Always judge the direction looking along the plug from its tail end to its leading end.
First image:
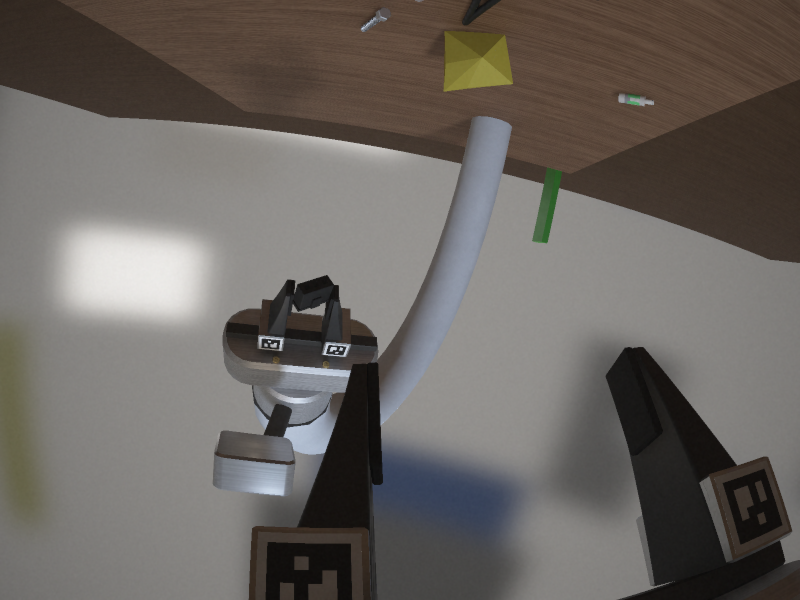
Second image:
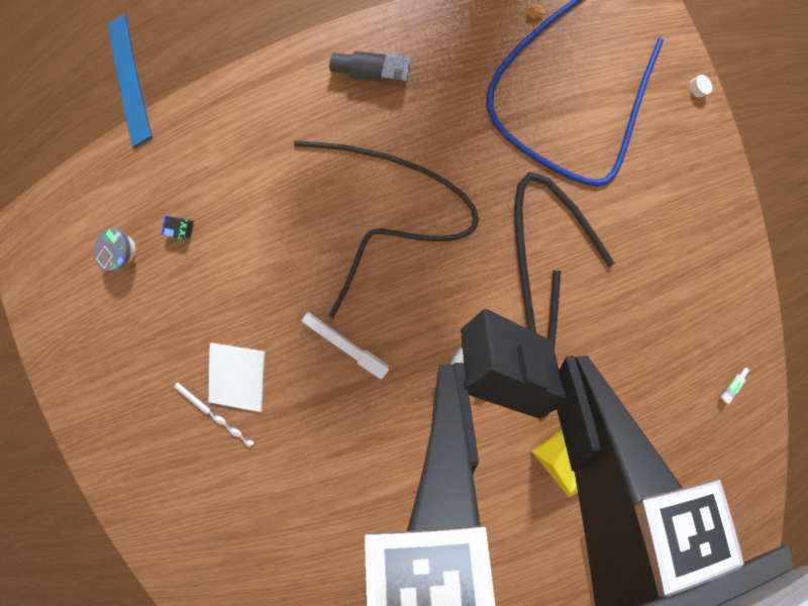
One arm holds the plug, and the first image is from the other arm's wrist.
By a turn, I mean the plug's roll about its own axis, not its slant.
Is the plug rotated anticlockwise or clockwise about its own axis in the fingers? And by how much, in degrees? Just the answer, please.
clockwise, 31.9 deg
